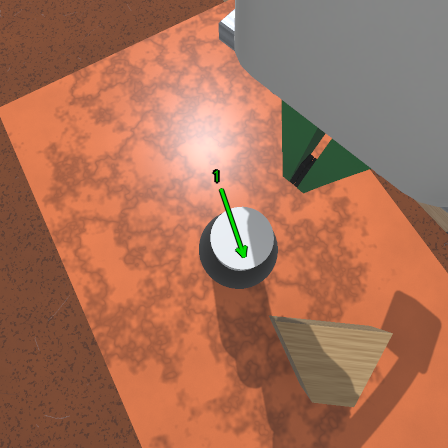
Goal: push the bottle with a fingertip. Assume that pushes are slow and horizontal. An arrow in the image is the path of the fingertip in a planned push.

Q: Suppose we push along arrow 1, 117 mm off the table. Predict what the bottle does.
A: It starts to tip over.
